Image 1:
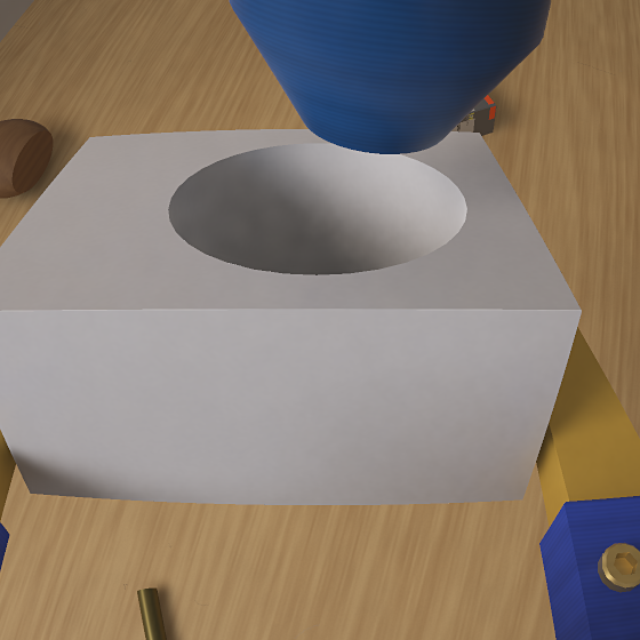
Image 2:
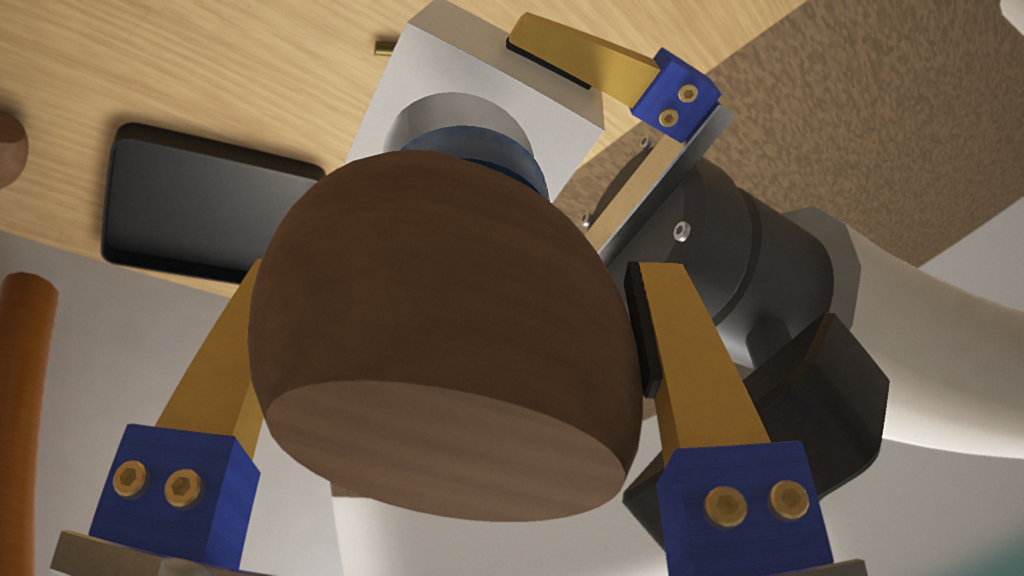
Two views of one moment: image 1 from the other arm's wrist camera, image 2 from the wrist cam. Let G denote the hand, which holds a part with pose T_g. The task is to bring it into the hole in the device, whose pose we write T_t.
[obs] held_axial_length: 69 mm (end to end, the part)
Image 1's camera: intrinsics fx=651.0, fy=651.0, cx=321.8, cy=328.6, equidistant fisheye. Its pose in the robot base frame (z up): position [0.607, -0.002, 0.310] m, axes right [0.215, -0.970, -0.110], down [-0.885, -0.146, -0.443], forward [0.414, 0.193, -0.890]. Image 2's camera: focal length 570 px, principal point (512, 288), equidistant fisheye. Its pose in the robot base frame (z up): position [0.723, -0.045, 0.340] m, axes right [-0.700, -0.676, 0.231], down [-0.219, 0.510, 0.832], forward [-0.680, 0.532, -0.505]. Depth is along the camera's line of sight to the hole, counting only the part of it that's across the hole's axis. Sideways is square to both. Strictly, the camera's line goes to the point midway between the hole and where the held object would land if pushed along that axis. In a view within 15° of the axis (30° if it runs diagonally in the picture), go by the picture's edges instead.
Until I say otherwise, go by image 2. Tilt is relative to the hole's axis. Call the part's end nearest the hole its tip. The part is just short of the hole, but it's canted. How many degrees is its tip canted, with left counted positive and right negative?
+9.0°

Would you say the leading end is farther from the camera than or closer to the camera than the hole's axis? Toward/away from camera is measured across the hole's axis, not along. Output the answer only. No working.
closer

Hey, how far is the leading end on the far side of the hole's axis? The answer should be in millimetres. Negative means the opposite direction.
-6.1

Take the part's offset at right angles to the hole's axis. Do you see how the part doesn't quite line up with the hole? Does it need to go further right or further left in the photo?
It needs to go further left.
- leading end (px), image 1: (374, 117)
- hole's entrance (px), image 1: (317, 195)
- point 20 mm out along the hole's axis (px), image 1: (317, 28)
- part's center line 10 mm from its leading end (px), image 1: (384, 33)
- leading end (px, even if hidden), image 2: (465, 166)
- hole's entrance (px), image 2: (457, 164)
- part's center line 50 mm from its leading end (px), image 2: (458, 347)
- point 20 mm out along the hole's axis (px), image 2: (437, 211)
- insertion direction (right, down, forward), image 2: [0.11, -0.64, 0.76]
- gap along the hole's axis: 10.2 mm
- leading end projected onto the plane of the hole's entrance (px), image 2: (473, 145)
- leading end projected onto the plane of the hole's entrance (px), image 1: (371, 199)
